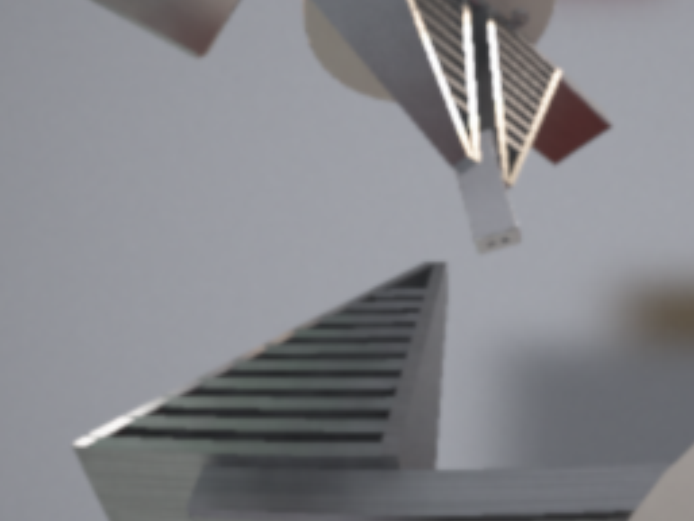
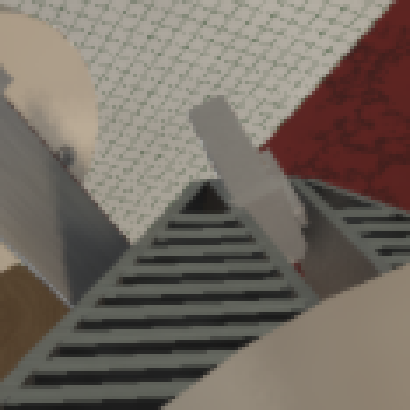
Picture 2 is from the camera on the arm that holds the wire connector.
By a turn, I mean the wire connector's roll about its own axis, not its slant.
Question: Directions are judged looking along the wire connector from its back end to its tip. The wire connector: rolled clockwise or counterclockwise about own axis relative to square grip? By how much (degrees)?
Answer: Counterclockwise, 28.7°

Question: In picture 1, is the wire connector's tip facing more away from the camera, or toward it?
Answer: Toward
